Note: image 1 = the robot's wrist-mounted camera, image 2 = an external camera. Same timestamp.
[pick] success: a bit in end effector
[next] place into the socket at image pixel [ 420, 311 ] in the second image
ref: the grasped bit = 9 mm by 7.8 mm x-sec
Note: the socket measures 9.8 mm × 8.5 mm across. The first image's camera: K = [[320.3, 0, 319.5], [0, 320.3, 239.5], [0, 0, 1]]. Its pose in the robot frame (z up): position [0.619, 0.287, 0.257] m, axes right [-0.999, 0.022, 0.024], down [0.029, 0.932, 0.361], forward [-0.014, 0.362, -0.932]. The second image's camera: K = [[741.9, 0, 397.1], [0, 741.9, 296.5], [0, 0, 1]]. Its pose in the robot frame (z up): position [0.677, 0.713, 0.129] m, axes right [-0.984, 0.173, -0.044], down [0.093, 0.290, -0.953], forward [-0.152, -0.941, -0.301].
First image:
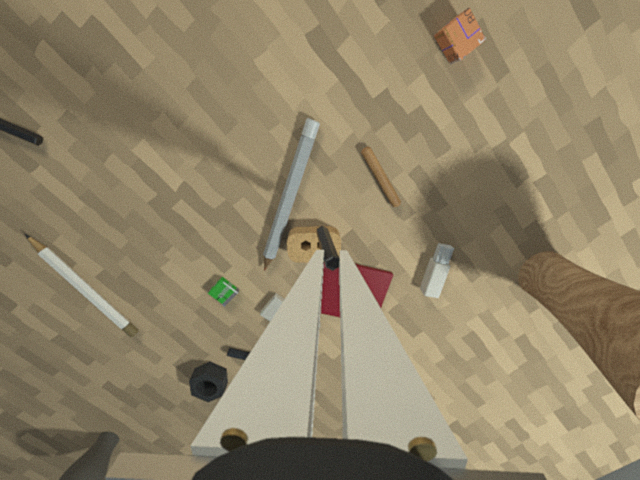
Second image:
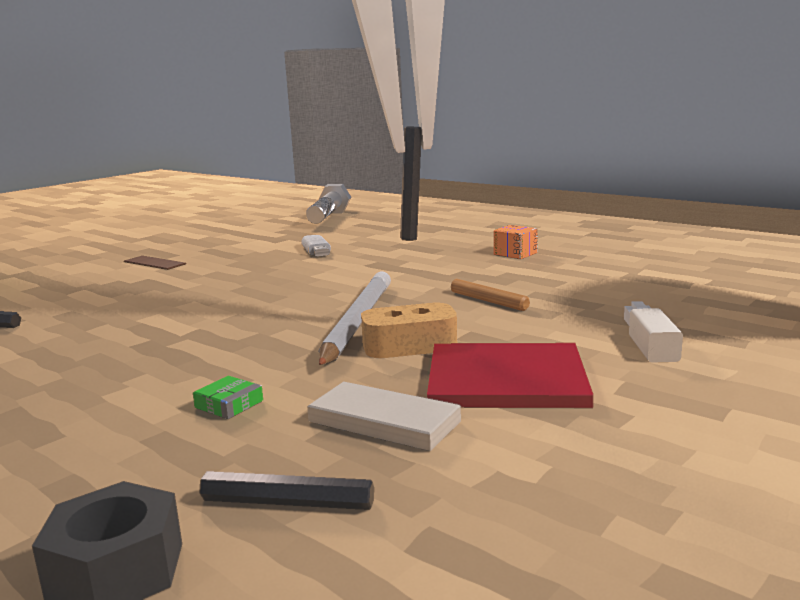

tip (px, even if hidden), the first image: (322, 231)

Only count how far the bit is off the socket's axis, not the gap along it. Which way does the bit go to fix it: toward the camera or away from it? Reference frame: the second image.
Toward the camera, 22.2 mm.
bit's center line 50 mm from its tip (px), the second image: (412, 135)
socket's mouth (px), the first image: (322, 245)
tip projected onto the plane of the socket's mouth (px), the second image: (410, 297)
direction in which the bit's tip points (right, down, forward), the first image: [-0.10, -0.36, 0.93]
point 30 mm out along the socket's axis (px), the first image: (323, 260)
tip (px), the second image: (408, 239)
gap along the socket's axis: 29.7 mm
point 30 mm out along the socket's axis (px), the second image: (418, 249)

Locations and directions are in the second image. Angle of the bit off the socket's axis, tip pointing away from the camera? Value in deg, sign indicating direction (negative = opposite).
-1
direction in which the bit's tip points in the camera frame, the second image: [-0.04, 0.96, 0.28]

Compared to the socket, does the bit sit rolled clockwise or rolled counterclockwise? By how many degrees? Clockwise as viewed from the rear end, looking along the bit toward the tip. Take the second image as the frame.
clockwise, 2 deg

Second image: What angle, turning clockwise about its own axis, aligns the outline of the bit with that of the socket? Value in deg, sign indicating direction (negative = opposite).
-2

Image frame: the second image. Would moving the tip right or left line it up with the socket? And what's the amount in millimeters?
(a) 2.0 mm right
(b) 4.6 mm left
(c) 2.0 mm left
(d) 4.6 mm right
d
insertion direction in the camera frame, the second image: [0.04, 0.95, 0.30]
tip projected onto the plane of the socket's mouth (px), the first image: (320, 218)

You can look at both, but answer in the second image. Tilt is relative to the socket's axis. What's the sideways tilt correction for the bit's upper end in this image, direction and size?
Left, 5°

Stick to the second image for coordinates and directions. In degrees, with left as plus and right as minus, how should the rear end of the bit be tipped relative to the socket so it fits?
+5°
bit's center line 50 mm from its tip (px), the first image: (332, 260)
